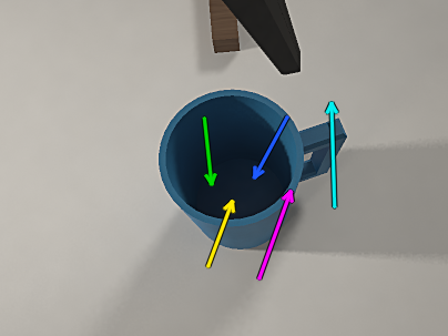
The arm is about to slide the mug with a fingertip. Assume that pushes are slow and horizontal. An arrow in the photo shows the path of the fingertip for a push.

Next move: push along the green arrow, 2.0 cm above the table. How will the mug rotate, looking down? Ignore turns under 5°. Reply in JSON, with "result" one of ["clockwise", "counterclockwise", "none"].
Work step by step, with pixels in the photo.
The push goes from [204, 118] to [211, 183].
In the photo, it goes mostly down.
The center of mass is at [246, 182]. Projected to the push's height, it's at [248, 191].
The push's line passes left of the center of mass.
Pushing down, left of the center of mass, turns it counterclockwise.
Answer: {"result": "counterclockwise"}
